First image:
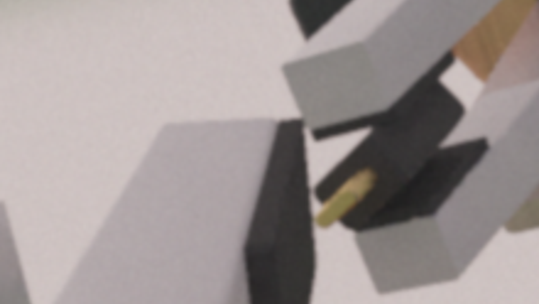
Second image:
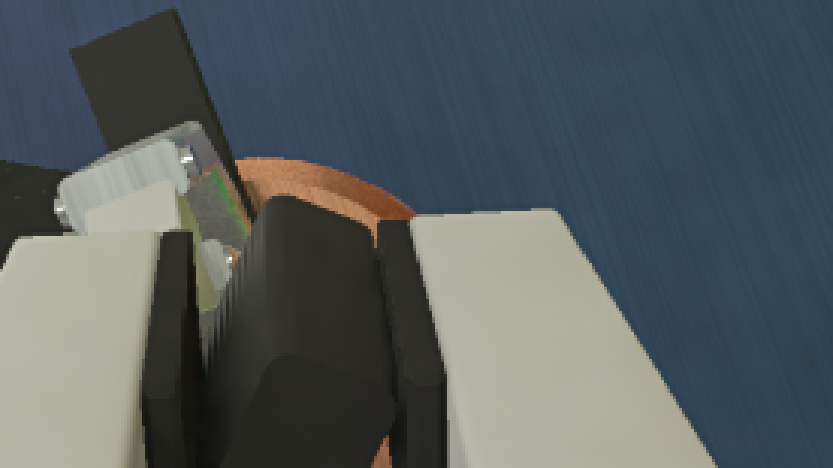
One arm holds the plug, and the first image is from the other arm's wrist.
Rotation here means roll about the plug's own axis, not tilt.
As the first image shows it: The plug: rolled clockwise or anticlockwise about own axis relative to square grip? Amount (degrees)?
anticlockwise, 25.4°

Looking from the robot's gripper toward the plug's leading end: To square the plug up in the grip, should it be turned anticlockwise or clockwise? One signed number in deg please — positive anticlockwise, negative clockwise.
25.4

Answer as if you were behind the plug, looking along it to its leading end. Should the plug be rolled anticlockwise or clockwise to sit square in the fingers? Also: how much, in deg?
anticlockwise, 25.4°

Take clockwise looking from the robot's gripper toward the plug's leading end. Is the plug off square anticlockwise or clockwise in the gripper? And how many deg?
clockwise, 25.4°
